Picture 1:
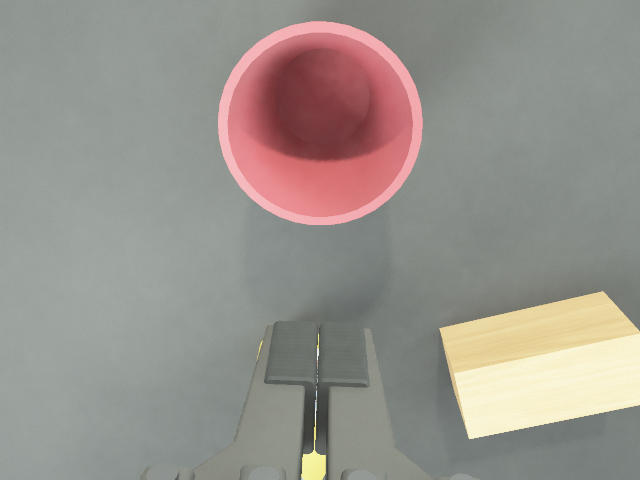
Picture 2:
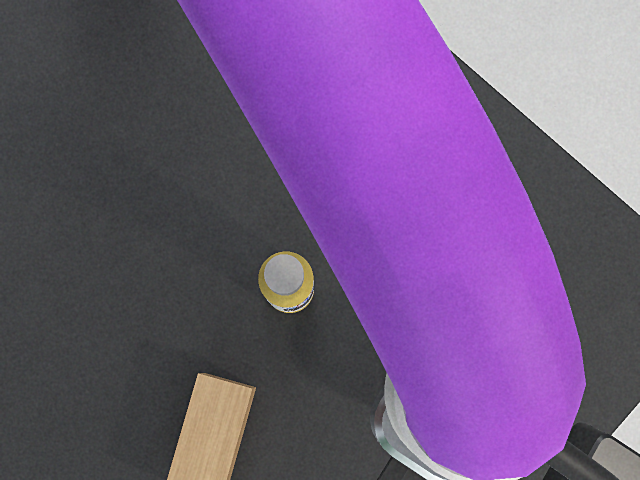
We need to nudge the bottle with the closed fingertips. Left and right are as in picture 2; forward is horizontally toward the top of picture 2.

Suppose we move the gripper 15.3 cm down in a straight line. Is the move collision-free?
No.
